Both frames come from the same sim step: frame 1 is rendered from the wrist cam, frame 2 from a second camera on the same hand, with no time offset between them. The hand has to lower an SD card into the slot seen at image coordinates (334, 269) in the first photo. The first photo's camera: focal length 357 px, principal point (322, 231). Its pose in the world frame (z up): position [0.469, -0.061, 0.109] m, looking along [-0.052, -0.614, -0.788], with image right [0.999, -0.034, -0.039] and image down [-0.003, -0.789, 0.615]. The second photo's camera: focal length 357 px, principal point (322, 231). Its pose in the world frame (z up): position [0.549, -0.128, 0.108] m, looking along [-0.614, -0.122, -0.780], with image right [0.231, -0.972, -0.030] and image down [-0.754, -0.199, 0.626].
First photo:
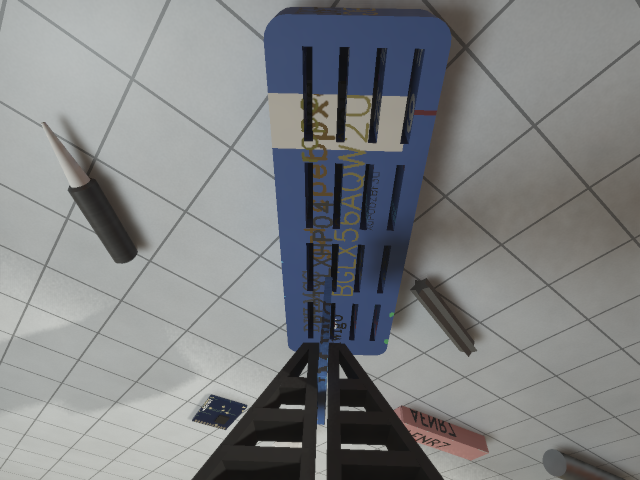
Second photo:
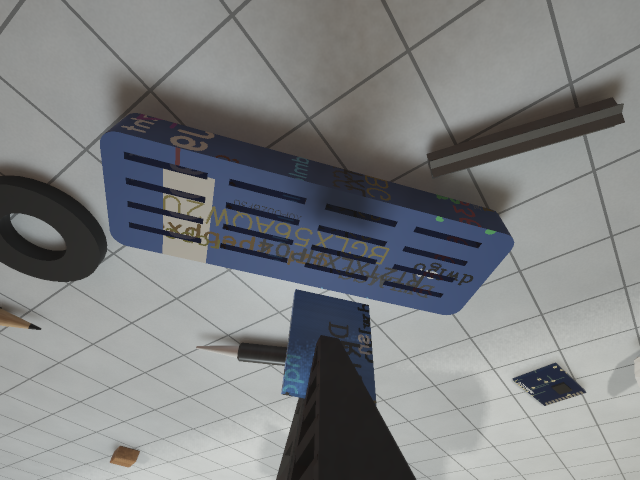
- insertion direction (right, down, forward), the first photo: [0.04, -0.61, 0.79]
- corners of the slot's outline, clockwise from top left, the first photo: (332, 243), (339, 243), (336, 291), (330, 291)
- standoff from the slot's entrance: 19.6 mm
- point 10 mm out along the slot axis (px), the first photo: (334, 289)
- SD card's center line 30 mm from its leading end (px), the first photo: (321, 395)
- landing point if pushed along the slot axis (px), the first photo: (329, 261)
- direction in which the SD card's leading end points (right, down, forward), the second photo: [0.04, -0.64, 0.77]

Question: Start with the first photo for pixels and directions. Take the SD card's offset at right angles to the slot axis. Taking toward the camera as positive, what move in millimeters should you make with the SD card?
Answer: -3.8 mm

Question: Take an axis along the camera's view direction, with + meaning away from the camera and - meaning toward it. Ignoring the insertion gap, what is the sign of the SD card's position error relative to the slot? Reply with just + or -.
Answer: -
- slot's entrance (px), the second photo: (344, 254)
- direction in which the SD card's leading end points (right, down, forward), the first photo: [0.06, -0.61, 0.79]
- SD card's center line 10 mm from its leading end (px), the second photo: (331, 325)
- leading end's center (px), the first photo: (327, 303)
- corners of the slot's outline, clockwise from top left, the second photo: (312, 244), (377, 259), (375, 264), (310, 249)

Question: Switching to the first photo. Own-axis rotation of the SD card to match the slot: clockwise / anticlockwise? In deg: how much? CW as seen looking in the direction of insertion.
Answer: 0°
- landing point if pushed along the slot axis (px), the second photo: (332, 256)
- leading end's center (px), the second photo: (331, 298)

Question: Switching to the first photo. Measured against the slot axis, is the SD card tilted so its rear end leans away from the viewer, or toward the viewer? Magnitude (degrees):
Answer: 0°

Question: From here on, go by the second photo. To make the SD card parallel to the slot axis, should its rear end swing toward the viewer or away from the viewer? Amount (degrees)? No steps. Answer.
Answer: toward, 1°

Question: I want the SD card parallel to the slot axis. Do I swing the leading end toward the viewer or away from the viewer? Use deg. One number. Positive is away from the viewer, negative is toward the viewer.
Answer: 1
